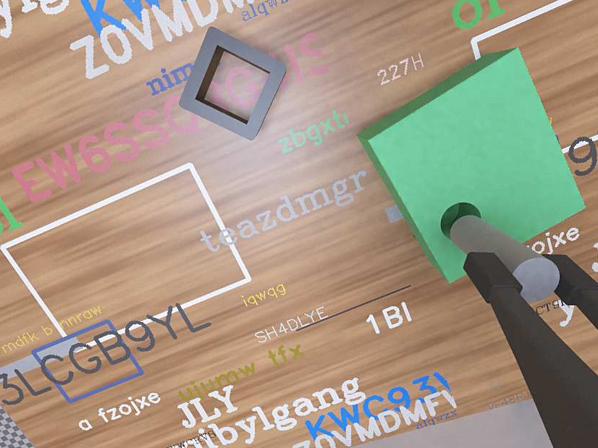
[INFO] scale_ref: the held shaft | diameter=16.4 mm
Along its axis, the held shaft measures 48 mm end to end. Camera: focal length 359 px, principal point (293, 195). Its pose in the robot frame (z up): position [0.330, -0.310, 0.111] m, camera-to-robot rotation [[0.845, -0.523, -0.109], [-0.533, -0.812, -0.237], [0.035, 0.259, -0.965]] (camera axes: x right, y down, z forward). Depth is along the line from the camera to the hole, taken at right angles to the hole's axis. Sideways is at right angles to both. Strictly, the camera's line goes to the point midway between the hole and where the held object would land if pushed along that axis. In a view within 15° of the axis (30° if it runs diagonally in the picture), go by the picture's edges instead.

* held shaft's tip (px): (467, 232)
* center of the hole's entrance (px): (460, 222)
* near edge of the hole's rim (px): (445, 211)
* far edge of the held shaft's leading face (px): (481, 241)
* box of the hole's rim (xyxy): [440, 202, 481, 241]
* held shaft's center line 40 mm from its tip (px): (520, 270)
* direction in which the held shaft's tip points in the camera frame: [0.00, -0.24, 0.97]
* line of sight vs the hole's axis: 33°
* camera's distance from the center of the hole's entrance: 19.2 cm
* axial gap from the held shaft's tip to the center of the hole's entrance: 8 mm
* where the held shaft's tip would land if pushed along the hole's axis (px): (459, 226)
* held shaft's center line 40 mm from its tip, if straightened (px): (524, 271)

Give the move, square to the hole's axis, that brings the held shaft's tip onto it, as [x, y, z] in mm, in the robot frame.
[1.4, 1.7, 0.0]

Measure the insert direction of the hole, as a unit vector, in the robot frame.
[0.00, 0.00, -1.00]

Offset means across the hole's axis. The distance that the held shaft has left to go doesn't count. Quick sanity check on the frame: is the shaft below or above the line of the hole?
Below

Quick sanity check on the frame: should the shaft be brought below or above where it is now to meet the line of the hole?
Above
